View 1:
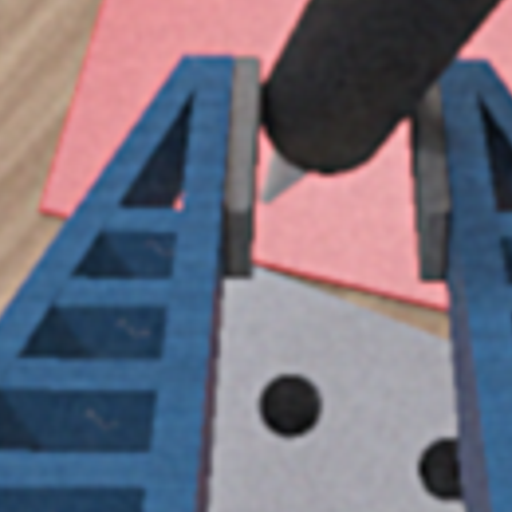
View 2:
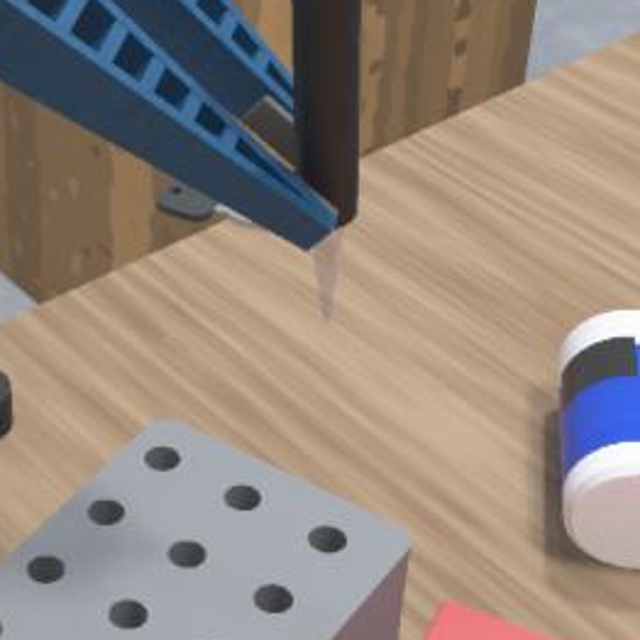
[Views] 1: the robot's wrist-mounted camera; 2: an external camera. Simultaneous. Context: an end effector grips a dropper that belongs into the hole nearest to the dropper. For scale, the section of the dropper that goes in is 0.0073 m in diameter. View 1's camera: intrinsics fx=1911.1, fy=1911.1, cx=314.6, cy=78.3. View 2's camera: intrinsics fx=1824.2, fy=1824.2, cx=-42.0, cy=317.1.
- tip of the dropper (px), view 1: [266, 198]
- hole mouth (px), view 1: [290, 405]
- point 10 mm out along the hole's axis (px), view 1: [290, 393]
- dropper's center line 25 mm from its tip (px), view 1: [309, 133]
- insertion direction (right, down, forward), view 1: [-0.01, 0.34, 0.94]
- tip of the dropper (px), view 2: [326, 320]
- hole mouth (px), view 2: [273, 598]
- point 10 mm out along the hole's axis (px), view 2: [275, 569]
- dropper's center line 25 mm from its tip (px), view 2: [326, 236]
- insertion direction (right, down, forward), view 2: [0.06, 0.78, 0.62]
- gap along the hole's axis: 83.8 mm
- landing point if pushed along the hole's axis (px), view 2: [303, 597]
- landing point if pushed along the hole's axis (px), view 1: [274, 358]
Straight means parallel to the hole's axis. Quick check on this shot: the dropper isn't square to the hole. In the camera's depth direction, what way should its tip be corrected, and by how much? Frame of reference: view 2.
Toward the camera, 10°
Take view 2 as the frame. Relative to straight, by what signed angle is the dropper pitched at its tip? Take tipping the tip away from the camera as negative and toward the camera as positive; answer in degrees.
-10°
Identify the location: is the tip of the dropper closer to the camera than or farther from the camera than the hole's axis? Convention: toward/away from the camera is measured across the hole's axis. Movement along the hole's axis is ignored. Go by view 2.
farther
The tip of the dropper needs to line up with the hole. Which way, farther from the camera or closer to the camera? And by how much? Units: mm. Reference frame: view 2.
1.5 mm closer
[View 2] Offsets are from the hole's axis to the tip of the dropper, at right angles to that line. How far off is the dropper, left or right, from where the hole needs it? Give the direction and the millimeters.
7.1 mm right
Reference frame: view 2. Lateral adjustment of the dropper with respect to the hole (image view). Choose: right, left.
Left
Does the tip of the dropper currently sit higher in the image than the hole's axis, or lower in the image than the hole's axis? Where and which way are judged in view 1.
higher
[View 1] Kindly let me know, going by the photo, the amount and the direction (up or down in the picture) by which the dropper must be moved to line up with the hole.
Down, 6.9 mm
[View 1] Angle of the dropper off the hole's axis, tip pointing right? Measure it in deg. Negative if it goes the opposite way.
-10
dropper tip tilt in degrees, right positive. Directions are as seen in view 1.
-10
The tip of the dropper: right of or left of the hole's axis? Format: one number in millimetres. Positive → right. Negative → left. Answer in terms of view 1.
-2.4
